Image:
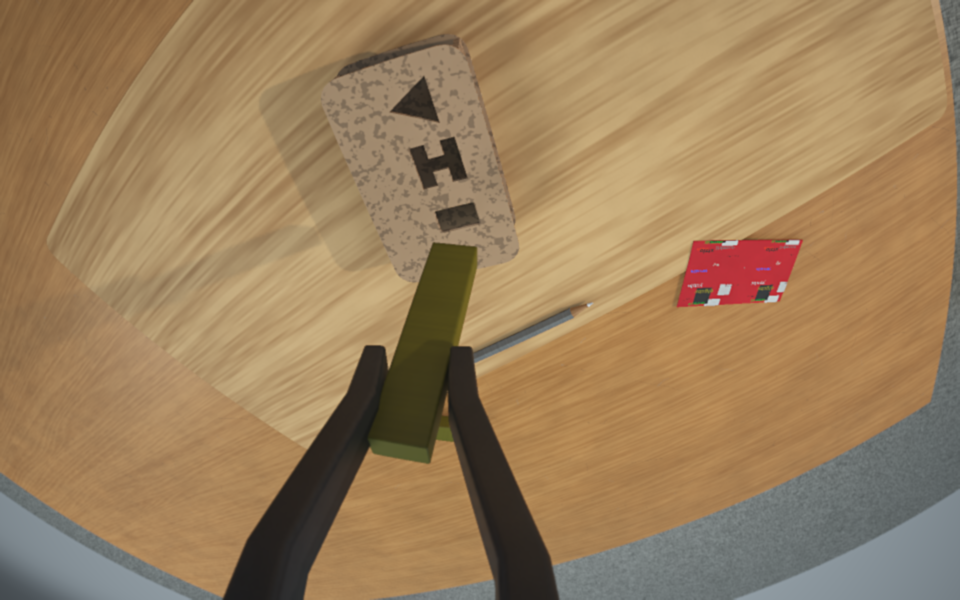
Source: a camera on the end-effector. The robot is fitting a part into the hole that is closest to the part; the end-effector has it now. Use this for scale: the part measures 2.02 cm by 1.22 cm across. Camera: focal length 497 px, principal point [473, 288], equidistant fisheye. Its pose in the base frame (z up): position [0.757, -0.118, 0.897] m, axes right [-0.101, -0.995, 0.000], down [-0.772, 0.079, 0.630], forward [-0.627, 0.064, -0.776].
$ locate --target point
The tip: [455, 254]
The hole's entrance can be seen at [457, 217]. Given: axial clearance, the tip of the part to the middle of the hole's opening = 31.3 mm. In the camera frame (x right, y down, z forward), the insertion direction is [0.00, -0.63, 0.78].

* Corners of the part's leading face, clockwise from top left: [432, 241], [477, 245], [477, 266], [434, 262]
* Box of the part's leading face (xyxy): [432, 241, 477, 266]
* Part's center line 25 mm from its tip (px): [443, 294]
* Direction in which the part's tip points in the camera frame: [0.17, -0.70, 0.70]
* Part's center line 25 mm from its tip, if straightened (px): [453, 289]
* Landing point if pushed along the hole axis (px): [457, 217]
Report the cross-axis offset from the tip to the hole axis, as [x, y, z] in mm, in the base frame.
[0.0, 0.0, 0.0]
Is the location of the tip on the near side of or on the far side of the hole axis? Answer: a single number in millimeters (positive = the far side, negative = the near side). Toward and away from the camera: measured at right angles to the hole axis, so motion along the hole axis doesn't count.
0
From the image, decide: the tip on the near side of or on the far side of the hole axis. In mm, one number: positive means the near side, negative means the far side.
0
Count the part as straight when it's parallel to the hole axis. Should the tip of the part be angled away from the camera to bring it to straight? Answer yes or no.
yes
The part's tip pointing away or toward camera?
toward
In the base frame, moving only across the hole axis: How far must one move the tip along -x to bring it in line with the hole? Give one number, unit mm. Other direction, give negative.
0
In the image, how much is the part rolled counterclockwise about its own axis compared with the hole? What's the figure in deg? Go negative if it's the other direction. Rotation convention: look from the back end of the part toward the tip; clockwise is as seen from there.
-16
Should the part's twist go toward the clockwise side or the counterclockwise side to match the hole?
counterclockwise
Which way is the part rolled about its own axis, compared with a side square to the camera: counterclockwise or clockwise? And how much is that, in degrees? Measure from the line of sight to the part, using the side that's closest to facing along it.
14° counterclockwise
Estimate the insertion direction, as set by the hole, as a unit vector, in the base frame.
[0.00, 0.00, -1.00]
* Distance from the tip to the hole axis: 0 mm
